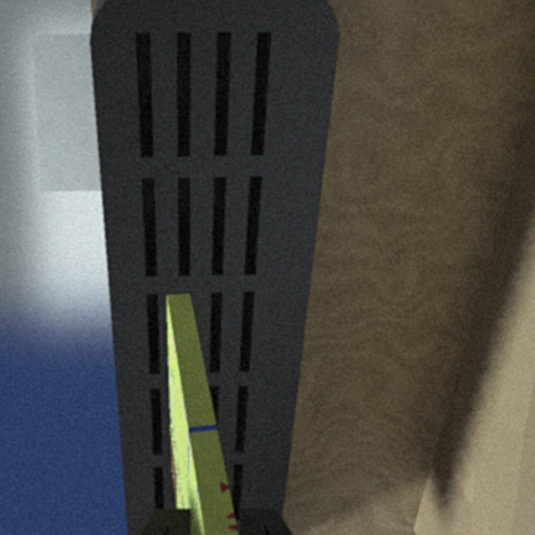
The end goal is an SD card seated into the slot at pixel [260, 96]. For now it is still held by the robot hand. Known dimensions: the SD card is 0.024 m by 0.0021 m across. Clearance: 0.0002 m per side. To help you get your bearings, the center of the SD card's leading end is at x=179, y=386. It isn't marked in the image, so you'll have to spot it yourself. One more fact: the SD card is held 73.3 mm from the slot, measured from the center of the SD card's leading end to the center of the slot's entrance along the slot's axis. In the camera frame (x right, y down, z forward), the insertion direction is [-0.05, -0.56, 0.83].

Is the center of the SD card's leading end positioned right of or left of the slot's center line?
Left

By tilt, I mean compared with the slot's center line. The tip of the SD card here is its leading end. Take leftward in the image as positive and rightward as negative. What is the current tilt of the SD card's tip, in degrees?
5°

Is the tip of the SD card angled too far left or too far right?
Too far left

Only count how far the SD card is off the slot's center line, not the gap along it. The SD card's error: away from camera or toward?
Toward the camera.

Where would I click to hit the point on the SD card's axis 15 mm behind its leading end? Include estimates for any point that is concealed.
x=200, y=516

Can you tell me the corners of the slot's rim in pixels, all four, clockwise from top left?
x=257, y=31, x=271, y=31, x=263, y=155, x=250, y=155

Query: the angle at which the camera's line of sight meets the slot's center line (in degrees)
24°

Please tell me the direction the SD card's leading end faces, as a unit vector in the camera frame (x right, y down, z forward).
[-0.13, -0.56, 0.82]

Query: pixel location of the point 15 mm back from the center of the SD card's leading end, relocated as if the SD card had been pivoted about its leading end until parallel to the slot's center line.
x=184, y=517

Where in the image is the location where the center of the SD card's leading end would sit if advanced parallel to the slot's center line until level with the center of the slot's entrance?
x=169, y=96
